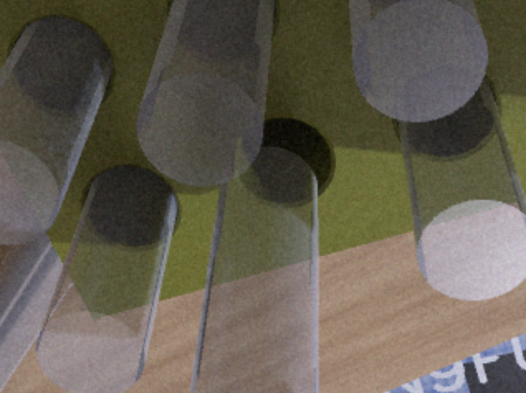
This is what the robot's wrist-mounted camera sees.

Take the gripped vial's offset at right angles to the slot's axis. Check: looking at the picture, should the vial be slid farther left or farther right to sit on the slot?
Farther right
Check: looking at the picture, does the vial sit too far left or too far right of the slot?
Too far left
